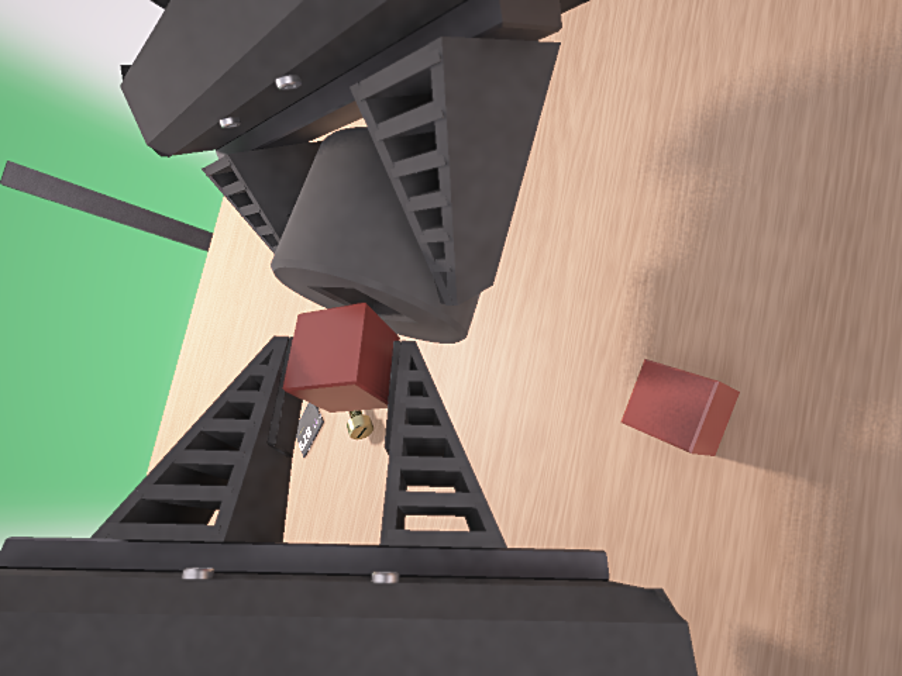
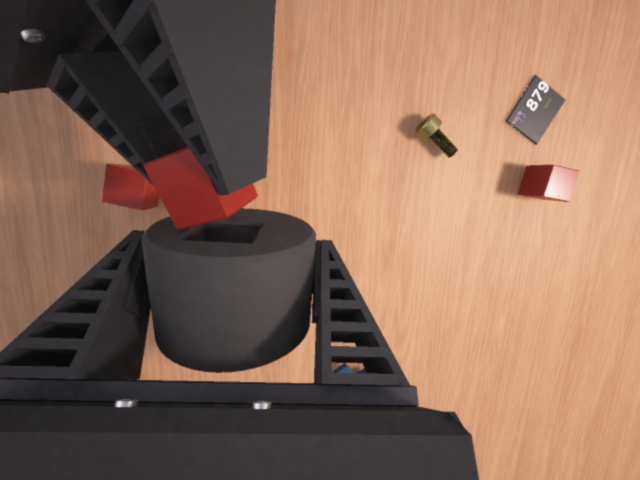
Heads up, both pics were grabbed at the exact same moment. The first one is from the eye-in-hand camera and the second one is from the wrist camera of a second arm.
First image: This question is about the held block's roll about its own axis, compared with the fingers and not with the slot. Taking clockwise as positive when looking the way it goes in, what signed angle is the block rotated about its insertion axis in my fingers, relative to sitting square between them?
-21°

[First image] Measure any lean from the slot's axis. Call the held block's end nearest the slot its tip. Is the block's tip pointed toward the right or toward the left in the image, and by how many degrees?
Toward the left, 11°

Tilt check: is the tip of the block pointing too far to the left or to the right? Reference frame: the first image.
left

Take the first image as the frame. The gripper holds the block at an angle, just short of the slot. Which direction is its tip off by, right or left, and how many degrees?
Left, 11 degrees

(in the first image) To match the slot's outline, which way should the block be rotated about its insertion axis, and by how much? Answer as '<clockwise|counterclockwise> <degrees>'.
counterclockwise 20

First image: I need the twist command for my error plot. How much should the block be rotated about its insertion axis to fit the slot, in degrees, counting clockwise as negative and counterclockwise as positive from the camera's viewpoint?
20°

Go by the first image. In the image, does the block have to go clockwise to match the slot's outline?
No.

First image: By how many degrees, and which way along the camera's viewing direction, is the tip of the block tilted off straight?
19° away from the camera

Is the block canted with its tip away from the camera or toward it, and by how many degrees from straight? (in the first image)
Tip away from the camera, 19°

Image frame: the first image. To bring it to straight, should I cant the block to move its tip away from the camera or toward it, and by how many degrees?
Tip toward the camera, 19°

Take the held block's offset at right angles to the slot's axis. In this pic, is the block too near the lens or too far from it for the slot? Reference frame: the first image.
Too near

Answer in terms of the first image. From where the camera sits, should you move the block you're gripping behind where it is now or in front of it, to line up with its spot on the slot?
Behind

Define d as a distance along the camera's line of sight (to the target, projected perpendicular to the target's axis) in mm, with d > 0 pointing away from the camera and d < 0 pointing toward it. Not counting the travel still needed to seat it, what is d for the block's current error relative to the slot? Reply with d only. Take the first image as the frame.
-1.9

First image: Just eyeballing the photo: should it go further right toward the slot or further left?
It should go further right.

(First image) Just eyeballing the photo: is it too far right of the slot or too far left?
It's too far left.

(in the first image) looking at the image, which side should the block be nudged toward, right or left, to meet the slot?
right
